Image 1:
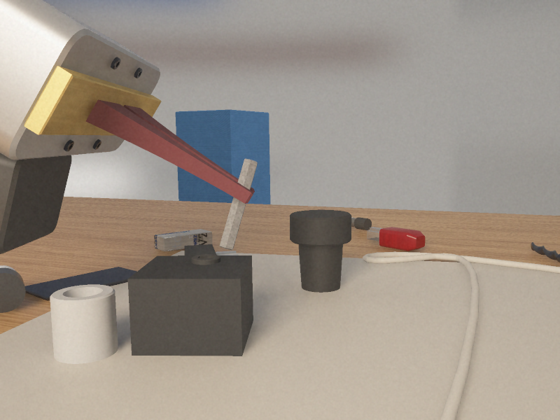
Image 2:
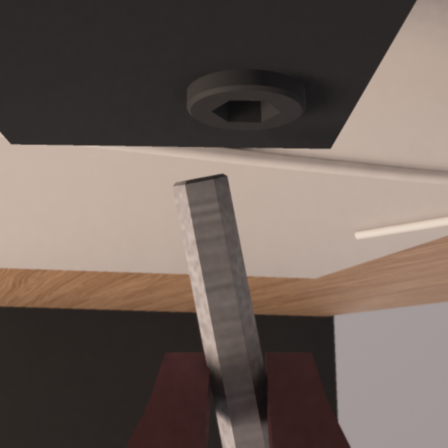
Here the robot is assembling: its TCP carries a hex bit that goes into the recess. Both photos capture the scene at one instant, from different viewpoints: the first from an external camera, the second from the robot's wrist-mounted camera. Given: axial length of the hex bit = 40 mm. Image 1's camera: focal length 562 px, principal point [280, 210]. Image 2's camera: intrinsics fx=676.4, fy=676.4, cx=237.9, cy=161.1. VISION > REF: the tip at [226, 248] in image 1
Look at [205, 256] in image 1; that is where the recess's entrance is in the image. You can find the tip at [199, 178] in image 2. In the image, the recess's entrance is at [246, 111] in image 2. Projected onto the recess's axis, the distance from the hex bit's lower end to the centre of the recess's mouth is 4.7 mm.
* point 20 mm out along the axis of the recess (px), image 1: [204, 211]
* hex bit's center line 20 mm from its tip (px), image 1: [238, 203]
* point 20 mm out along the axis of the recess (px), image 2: [246, 301]
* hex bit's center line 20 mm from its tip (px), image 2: [231, 343]
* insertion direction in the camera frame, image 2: [0.00, -0.96, 0.29]
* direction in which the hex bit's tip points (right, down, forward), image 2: [-0.19, -0.98, 0.00]
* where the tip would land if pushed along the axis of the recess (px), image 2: [199, 140]
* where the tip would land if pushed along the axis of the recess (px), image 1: [226, 259]
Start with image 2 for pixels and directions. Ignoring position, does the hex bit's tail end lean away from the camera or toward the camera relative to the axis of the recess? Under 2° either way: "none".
away
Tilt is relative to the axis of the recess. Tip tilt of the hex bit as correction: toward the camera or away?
As correction, the tip should be tilted 16° away from the camera.
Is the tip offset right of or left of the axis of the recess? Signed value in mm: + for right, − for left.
-5.2
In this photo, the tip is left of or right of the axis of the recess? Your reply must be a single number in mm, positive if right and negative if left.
-5.2
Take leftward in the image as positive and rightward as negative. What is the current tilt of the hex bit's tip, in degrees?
11°
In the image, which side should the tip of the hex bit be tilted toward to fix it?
Right
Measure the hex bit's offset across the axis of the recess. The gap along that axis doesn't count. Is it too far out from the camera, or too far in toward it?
Too far out from the camera, 9.7 mm.
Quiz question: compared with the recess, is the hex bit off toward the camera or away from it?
Away from it
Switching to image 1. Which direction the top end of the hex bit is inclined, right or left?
It is inclined to the right.
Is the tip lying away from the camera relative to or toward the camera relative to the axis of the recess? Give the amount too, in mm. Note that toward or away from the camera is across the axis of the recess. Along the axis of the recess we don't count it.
6.6 mm toward
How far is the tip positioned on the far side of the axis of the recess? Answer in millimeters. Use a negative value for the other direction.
-6.6
